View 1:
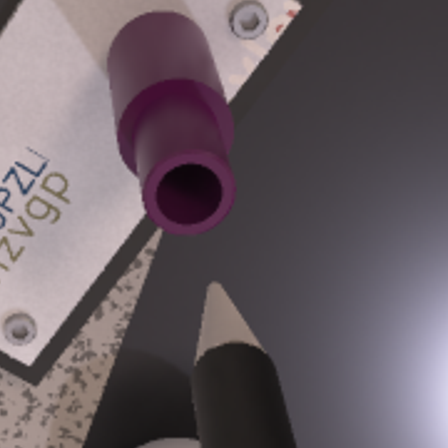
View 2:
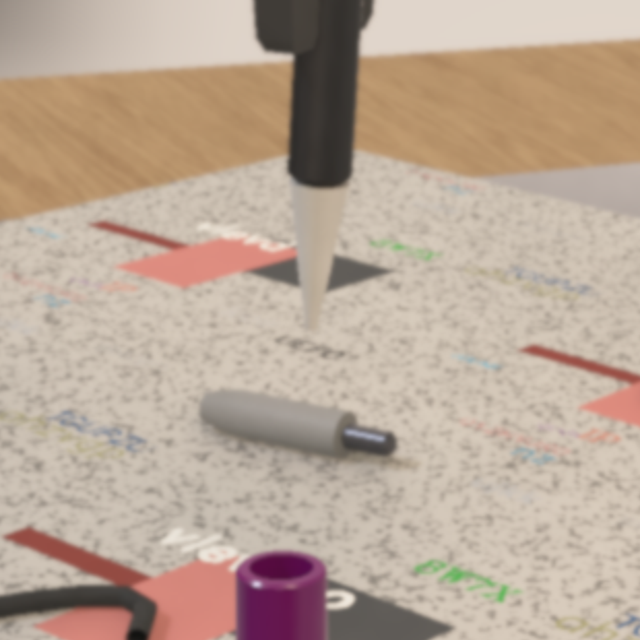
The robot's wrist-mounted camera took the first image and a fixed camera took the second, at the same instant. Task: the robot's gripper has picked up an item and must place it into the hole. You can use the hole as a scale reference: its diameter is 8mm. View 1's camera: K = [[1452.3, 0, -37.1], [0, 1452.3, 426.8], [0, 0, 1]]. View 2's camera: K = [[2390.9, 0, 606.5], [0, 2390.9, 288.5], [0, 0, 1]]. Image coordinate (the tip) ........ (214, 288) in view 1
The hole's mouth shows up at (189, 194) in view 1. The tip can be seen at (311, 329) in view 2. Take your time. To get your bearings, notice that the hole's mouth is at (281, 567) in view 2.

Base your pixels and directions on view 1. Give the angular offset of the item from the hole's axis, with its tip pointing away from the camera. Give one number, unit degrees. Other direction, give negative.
+2.7
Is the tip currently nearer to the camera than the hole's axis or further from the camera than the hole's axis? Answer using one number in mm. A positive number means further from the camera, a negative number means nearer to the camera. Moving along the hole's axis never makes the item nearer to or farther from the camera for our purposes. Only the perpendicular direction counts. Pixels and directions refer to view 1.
-3.7
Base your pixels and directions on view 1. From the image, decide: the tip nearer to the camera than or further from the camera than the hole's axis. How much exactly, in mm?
nearer, 3.7 mm
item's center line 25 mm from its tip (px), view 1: (240, 412)
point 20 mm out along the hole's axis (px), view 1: (206, 269)
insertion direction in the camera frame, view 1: [0.04, -0.54, 0.84]
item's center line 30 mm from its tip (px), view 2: (324, 83)
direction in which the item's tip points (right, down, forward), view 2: [-0.09, 0.95, 0.29]
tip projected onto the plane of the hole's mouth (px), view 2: (309, 570)
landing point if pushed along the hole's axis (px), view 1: (186, 166)
